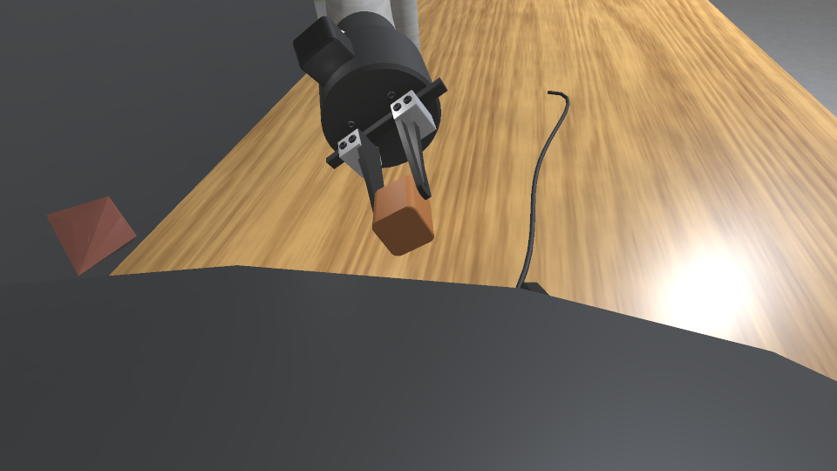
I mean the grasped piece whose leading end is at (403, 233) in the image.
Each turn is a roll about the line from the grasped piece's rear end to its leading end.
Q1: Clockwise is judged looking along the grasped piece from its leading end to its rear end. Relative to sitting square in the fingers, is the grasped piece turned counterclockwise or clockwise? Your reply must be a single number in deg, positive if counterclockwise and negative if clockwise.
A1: -5

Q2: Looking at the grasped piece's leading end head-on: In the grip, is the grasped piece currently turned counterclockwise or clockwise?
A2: clockwise

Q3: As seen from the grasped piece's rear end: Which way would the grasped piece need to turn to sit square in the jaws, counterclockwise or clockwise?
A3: clockwise
